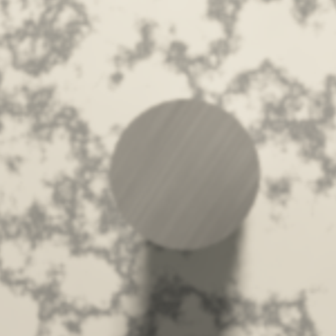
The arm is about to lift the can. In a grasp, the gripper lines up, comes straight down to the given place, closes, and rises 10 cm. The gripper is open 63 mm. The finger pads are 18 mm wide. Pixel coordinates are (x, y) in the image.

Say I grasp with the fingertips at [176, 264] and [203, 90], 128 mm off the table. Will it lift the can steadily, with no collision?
Yes.
